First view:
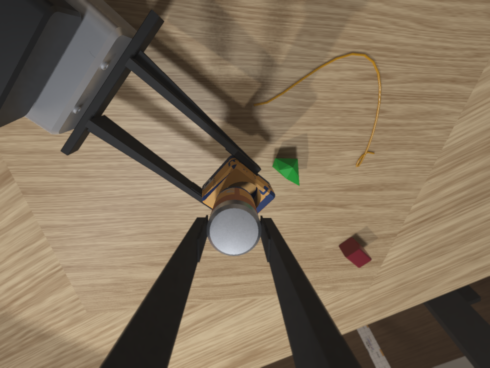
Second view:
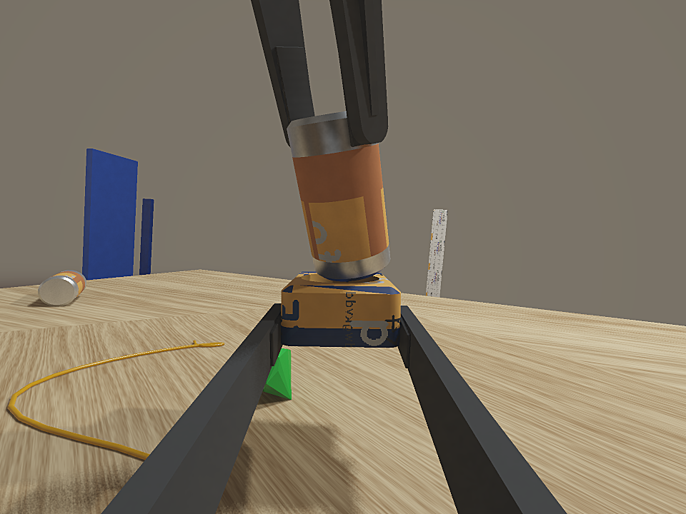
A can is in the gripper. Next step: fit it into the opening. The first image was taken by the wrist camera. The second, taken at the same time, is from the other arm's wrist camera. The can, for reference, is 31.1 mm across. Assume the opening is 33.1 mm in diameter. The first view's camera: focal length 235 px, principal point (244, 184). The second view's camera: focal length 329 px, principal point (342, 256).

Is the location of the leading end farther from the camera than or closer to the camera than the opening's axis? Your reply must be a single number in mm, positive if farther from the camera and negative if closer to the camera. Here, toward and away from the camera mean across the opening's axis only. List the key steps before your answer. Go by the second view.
The second view: leading end at (352, 266), opening at (340, 277)
The first view: leading end at (234, 204), opening at (241, 199)
Let g be the gap along the axis, d the offset away from the second view's camera, and s the offset to the right in the second view
s ≈ 5.2 mm
In the second view it looks 4.6 mm out along the axis: 0.99 g + 0.12 d = 4.6
In the first view it looks 2.8 mm out along the axis: 0.56 g + 0.69 d + 0.46 s = 2.8
Solving: g = 5.1 mm, d = -3.5 mm
So: -3.5
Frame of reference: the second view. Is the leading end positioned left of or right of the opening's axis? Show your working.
Leading end at (352, 266), opening at (340, 277)
Gap along the axis ≈ 5.1 mm
Pushed straight in, it lands at (352, 278)
Its miss has a component of 12.6 px right
Scale that way ≈ 2.4 px/mm
Offset = 12.6 / 2.4 = 5.2 mm
So: Right
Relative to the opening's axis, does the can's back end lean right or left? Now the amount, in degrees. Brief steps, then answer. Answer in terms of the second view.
Leading end at (352, 266)
50 mm back along its center line: (333, 138)
If it were straight, that would be at (355, 142)
The difference has a component of 21.3 px left
At about 2.65 px/mm, that's 21.3 / 2.65 = 8.0 mm
Its back end leans asin(8.0 / 50) = 9° that way, so its leading end points right
So: 9° left
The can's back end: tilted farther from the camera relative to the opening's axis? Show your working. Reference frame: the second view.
If it were straight, the can would be seen about 85° from end-on
It's seen about 67° from end-on
Its back end leans 85 - 67 = 18° closer to the camera, so its leading end points farther from the camera
So: No
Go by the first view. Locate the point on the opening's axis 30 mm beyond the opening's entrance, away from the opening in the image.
(247, 222)
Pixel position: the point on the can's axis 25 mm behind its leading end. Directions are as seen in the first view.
(234, 214)
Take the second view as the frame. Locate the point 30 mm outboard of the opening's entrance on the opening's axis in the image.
(341, 205)
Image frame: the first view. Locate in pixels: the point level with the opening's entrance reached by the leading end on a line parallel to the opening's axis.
(233, 201)
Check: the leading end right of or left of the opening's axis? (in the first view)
Left
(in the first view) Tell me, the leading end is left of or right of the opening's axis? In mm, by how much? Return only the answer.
6.3 mm left
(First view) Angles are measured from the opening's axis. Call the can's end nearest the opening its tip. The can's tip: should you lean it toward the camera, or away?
toward
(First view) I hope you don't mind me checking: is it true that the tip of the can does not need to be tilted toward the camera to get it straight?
No
